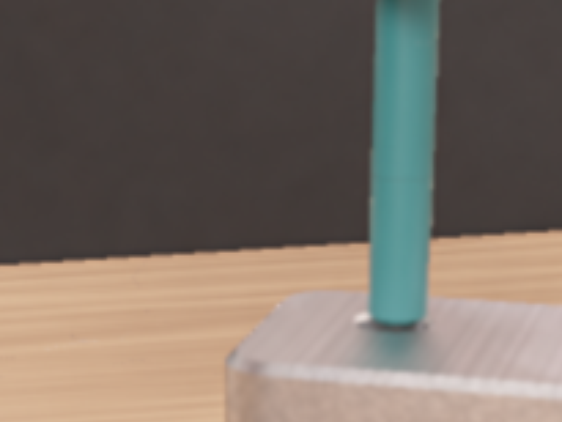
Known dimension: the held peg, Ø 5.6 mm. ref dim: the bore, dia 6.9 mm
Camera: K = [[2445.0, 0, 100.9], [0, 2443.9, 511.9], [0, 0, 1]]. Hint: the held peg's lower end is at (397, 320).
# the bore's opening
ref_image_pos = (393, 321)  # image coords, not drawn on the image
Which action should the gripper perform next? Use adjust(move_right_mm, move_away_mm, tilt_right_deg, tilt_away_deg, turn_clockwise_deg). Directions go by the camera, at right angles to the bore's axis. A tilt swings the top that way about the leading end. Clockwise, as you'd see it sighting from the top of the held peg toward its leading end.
adjust(-0.4, 0.1, 0, 0, 0)
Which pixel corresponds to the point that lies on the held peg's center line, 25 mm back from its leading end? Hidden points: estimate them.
(406, 53)
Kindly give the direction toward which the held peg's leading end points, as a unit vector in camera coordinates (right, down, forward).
[0.01, 0.95, 0.32]
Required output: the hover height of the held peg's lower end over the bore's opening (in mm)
0.2 mm
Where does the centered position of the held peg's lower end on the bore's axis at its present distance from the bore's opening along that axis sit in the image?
(393, 320)
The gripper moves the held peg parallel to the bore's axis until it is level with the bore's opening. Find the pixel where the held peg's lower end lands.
(397, 322)
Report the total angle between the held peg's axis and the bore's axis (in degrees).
0°
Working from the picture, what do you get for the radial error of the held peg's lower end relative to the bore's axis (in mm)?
0.4 mm
